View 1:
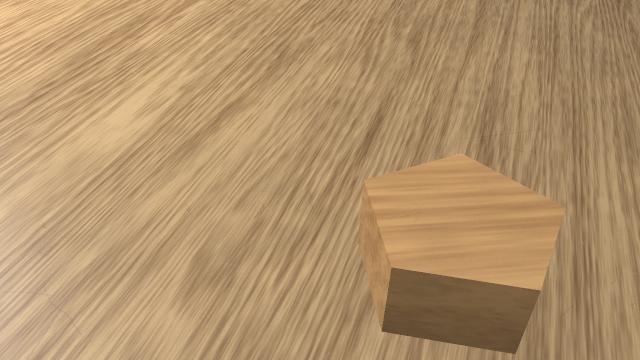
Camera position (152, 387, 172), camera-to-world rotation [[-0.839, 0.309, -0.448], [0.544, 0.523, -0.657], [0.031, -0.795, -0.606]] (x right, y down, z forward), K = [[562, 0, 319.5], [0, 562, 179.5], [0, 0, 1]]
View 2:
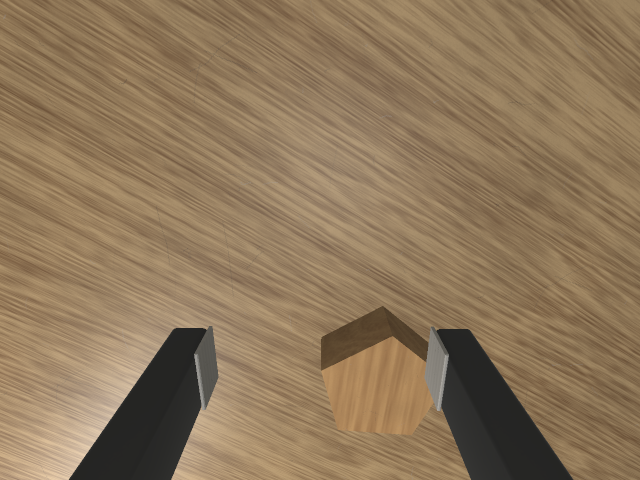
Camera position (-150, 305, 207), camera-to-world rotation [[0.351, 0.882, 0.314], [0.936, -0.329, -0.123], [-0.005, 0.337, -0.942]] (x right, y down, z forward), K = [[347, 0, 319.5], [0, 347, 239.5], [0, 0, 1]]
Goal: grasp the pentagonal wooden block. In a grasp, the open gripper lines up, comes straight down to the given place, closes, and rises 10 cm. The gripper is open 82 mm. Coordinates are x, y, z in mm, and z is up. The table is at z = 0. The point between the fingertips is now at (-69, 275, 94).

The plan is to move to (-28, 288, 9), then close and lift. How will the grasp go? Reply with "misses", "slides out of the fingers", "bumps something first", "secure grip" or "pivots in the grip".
slides out of the fingers

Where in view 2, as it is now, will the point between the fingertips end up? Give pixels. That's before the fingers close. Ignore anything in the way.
(363, 312)

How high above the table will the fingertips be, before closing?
9 mm

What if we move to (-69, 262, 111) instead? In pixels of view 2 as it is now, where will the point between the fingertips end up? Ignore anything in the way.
(285, 394)

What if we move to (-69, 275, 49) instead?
(321, 295)

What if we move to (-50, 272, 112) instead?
(331, 429)

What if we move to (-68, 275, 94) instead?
(322, 355)
